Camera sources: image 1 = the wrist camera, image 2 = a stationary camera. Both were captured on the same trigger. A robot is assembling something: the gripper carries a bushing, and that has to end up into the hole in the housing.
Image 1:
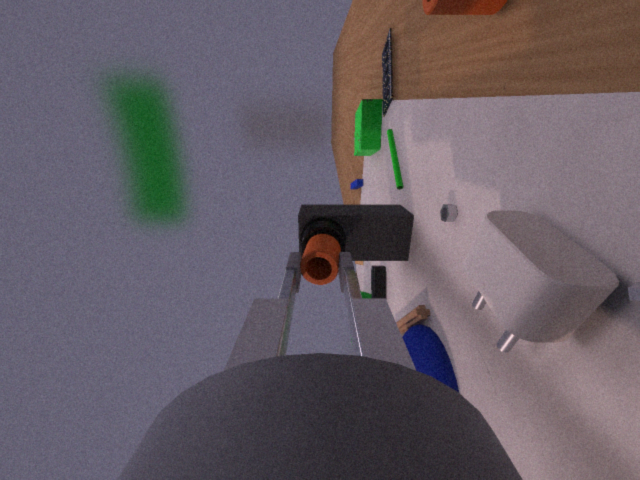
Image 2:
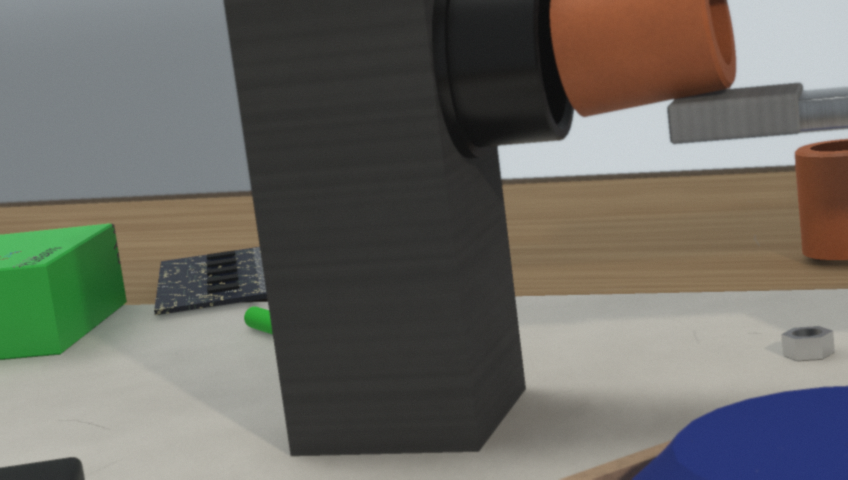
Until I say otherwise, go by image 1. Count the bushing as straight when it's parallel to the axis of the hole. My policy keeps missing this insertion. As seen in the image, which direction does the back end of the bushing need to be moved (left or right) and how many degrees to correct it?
Right, 7 degrees

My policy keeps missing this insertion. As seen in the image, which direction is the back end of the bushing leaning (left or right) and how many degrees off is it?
Left, 7 degrees

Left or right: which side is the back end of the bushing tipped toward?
Left

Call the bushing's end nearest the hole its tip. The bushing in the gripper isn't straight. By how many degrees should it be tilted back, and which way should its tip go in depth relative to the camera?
3°, tip away from the camera
